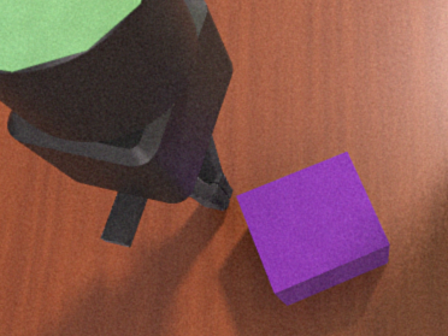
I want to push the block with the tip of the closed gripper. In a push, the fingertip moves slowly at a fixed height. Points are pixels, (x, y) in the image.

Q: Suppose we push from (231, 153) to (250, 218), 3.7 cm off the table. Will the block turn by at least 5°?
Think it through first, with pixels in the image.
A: In the image, it goes mostly down.
The center of mass is at (316, 231). Projected to the push's height, it's at (313, 222).
The push's line passes left of the center of mass.
Pushing down, left of the center of mass, turns it counterclockwise.
Answer: Yes.
